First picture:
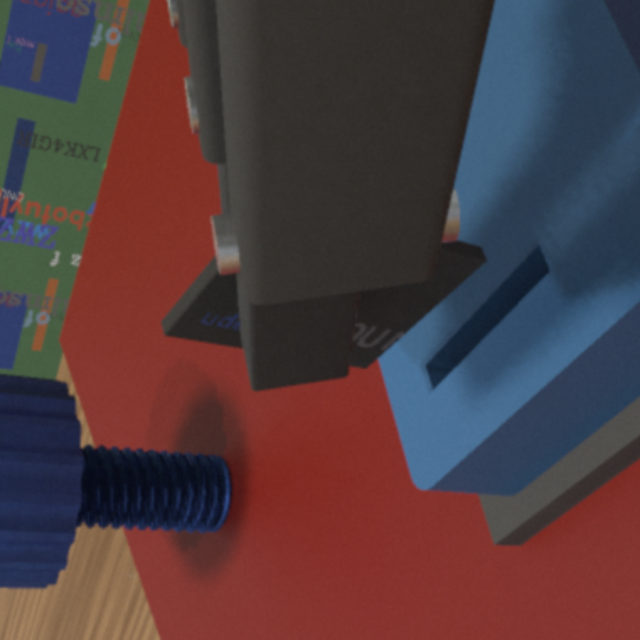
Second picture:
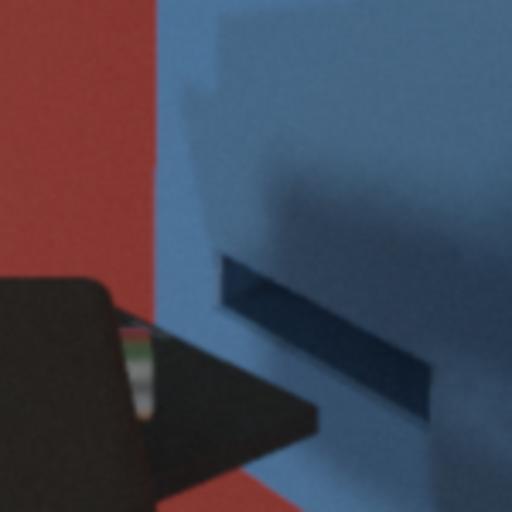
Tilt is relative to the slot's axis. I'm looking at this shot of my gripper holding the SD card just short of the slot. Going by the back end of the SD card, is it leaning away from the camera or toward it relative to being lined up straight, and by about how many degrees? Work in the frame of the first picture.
Toward the camera, 8.4°
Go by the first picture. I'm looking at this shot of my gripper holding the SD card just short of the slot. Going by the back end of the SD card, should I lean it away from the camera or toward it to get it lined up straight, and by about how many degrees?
Away from the camera, 8.4°
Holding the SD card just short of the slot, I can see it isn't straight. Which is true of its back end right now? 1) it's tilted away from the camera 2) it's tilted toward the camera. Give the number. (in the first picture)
2
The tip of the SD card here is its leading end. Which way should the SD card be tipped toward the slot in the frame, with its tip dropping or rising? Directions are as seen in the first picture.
rising
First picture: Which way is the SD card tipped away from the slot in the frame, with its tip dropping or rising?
dropping
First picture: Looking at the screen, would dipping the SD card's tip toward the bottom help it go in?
No
